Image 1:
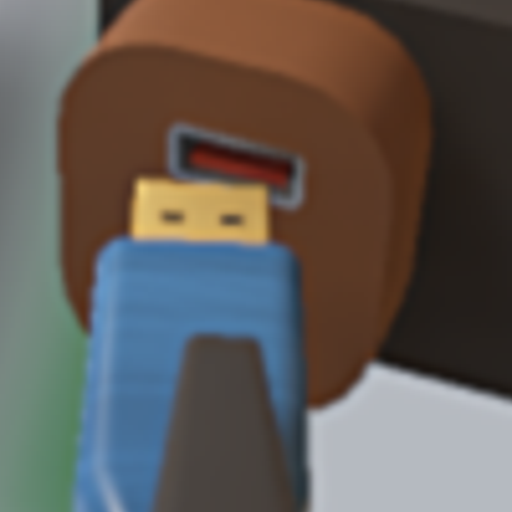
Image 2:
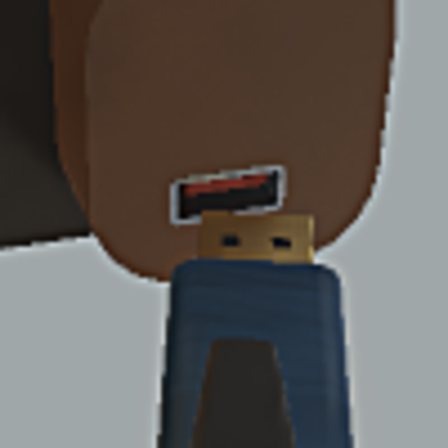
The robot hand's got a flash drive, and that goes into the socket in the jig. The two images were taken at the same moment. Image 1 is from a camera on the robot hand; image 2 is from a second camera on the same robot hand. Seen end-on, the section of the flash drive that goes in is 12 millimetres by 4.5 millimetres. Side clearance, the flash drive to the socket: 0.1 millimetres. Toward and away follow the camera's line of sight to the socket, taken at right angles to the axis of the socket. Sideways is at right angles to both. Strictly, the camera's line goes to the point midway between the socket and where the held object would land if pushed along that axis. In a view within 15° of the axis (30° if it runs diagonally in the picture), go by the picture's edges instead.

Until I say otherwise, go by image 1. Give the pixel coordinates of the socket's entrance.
(235, 166)
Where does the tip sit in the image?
(202, 203)
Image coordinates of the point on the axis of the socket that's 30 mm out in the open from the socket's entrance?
(112, 350)
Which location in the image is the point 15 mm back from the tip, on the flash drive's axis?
(199, 302)
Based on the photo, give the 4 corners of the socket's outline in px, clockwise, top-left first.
(177, 130), (297, 161), (293, 202), (176, 171)
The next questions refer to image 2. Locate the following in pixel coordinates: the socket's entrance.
(227, 195)
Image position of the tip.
(255, 228)
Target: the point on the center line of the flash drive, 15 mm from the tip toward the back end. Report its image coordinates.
(255, 313)
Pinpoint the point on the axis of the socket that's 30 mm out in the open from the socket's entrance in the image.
(327, 358)
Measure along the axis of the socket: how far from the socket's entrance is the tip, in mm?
7 mm
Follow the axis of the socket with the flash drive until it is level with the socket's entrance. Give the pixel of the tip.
(234, 194)
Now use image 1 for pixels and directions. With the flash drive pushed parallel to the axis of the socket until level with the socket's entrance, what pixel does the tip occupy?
(228, 164)
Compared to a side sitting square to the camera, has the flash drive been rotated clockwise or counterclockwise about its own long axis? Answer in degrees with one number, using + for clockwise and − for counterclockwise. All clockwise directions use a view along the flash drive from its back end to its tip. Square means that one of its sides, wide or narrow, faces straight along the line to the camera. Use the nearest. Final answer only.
1
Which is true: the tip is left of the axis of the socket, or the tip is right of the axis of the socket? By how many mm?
Left, 1 mm
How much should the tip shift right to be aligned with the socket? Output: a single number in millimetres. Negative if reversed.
1
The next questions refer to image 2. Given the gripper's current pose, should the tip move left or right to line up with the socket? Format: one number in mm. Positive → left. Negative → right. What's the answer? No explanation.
1
